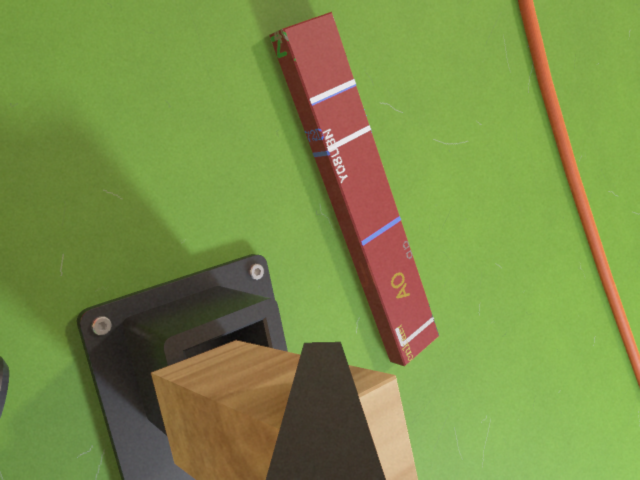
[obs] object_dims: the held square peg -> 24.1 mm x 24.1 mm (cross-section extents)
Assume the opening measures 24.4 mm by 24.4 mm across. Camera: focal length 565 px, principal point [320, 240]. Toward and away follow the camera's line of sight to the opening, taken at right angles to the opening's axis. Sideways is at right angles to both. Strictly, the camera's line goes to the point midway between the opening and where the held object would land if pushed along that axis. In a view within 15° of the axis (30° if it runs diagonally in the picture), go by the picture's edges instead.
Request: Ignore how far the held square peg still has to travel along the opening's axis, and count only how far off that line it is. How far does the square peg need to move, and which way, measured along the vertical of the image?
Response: 9.0 mm toward the top
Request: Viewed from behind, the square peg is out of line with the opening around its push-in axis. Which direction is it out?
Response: Clockwise
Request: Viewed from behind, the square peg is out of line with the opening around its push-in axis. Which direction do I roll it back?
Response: Counterclockwise
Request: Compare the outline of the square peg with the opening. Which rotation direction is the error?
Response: Clockwise
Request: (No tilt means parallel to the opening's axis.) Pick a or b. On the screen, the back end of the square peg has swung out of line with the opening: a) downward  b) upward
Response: b
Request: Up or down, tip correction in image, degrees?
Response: Up 3.5°
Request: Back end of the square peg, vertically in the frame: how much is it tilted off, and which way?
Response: 3.5°, up
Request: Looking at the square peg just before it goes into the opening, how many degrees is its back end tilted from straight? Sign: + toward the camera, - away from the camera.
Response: +4.2°
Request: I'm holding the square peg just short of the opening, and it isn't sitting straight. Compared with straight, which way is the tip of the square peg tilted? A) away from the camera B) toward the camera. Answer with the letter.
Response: A
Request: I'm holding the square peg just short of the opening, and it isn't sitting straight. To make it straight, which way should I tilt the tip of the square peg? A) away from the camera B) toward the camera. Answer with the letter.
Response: B
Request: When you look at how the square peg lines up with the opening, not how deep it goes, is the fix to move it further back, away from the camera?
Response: Yes
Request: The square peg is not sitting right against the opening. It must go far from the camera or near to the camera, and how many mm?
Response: Far from the camera, by 6.4 mm.
